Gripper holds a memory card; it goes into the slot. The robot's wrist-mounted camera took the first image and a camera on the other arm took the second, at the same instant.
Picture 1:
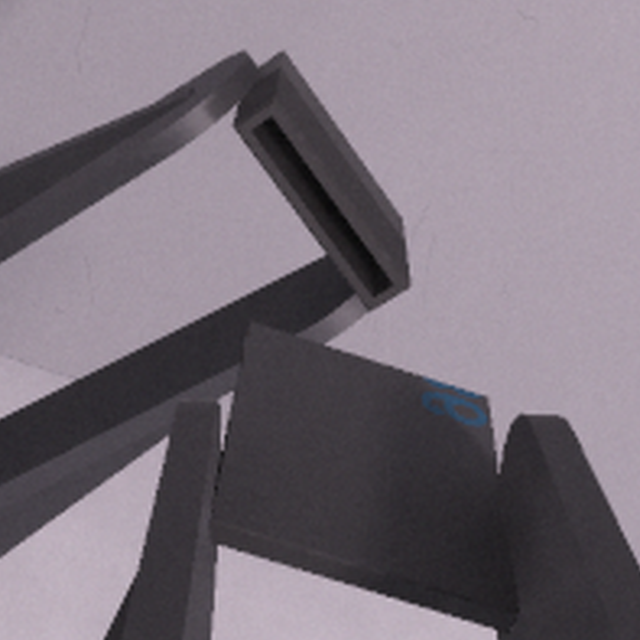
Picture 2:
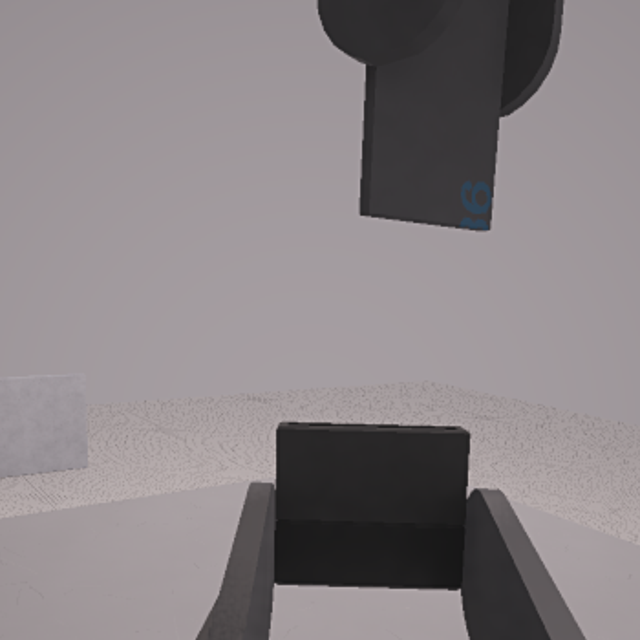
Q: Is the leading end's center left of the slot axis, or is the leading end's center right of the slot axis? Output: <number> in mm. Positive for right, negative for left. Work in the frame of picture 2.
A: 7
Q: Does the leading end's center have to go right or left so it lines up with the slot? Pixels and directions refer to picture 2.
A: Left
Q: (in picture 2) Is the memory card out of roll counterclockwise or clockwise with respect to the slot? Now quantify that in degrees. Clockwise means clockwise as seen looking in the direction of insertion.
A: 37° counterclockwise
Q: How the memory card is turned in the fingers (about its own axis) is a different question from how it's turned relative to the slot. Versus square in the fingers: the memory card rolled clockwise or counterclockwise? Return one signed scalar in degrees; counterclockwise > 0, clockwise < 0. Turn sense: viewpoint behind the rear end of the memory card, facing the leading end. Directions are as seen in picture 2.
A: -15
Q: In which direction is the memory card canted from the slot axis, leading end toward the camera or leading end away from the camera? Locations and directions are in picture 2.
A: Away
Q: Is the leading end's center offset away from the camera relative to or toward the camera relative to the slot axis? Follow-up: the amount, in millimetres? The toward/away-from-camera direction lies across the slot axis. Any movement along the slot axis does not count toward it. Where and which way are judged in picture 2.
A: 1 mm away
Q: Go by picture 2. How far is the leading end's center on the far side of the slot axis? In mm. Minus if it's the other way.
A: 1
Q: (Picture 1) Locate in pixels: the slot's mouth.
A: [324, 209]
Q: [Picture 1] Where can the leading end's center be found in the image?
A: [366, 367]
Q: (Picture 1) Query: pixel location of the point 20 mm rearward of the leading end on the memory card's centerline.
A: [364, 485]
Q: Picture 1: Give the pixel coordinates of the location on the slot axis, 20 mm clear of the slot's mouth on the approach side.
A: [321, 277]
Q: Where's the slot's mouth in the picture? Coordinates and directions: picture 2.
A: [372, 426]
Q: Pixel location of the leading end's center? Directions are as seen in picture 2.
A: [428, 223]
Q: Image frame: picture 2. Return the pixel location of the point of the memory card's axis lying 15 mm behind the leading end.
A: [435, 111]
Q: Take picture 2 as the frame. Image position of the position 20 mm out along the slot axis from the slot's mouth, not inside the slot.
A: [377, 288]
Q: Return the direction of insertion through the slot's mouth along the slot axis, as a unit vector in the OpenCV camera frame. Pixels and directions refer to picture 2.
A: [-0.02, 0.99, 0.14]
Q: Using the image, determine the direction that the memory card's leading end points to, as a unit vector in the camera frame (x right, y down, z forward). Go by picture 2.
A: [-0.04, 0.98, 0.19]
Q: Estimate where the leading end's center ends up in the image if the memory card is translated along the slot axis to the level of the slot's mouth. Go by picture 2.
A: [419, 426]
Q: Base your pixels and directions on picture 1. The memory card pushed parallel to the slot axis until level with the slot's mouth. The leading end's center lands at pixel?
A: [362, 253]
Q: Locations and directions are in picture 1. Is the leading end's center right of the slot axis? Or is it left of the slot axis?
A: Right
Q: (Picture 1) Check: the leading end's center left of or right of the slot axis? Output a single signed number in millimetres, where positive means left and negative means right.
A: -4
